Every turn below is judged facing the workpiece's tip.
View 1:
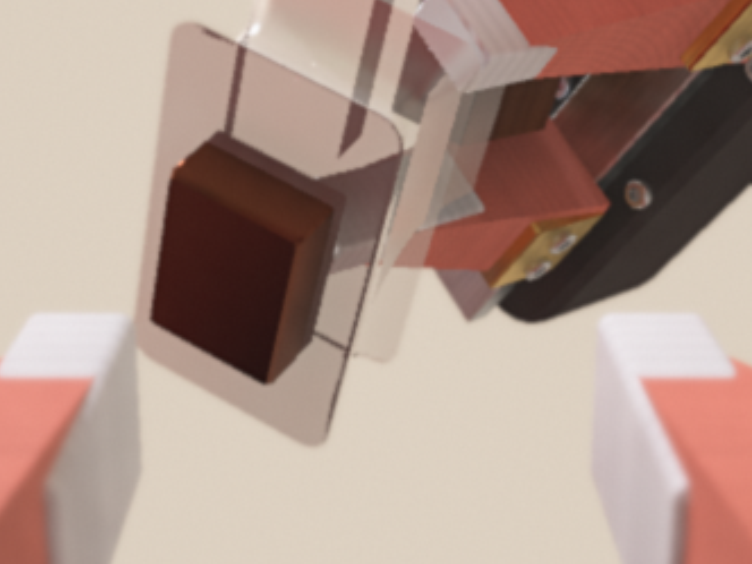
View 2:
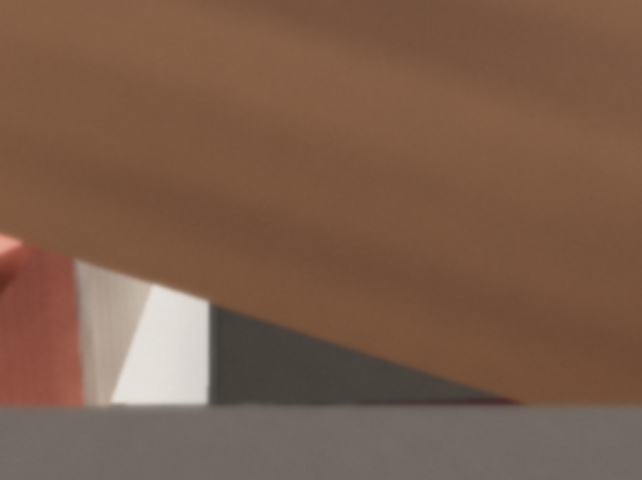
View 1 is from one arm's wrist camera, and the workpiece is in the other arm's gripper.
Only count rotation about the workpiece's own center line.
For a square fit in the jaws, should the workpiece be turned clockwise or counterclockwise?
Clockwise
